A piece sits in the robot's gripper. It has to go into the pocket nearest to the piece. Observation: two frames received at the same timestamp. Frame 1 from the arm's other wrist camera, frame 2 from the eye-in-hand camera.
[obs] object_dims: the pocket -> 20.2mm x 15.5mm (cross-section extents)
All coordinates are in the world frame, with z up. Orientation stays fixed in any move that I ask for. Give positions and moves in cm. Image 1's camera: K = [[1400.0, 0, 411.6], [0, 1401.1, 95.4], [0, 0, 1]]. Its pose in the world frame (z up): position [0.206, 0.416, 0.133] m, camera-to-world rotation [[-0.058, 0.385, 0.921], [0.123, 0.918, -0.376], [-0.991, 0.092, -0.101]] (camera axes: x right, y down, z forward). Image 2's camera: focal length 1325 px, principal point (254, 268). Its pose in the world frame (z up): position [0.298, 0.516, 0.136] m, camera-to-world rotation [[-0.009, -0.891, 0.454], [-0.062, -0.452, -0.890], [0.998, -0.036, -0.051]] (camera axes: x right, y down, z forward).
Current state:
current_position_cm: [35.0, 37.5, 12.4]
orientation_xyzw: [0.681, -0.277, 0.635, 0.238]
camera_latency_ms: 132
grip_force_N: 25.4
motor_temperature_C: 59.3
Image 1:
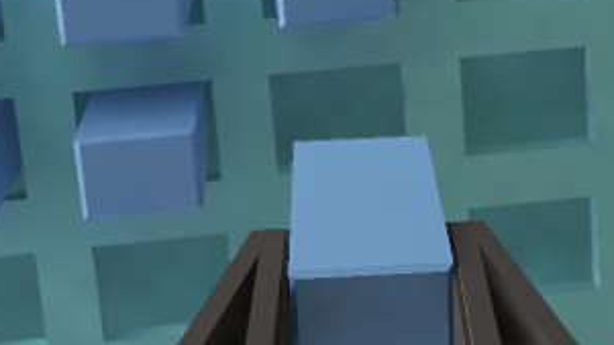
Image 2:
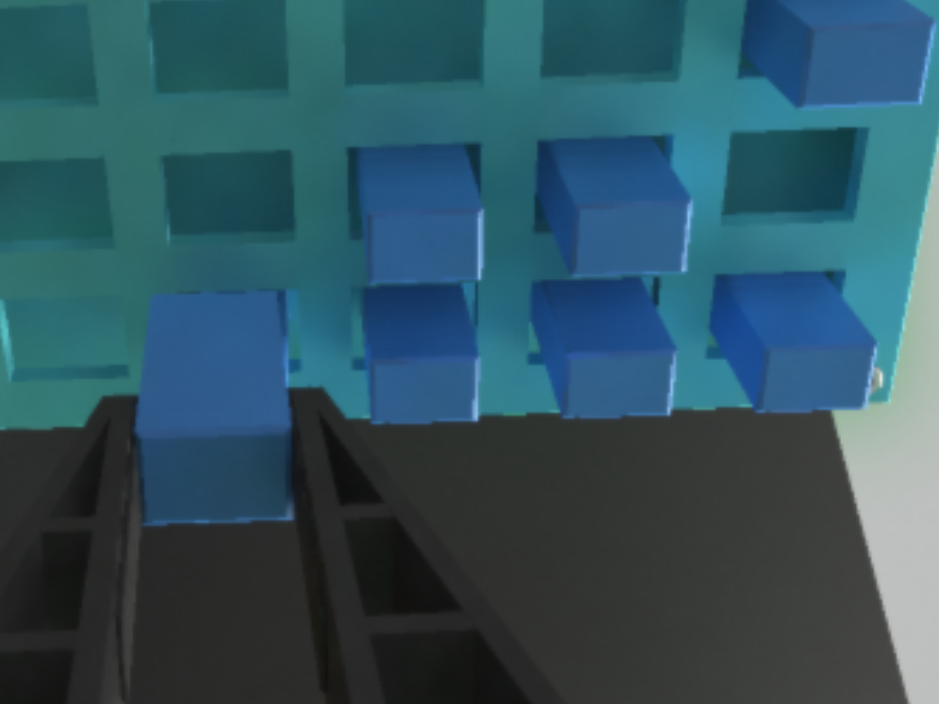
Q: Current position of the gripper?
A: [35.0, 37.5, 12.4]
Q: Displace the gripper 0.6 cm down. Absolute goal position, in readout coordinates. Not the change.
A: [35.0, 37.5, 11.8]
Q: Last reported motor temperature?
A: 59.3 C
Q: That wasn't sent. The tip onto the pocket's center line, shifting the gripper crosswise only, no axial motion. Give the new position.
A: [35.1, 37.7, 12.4]
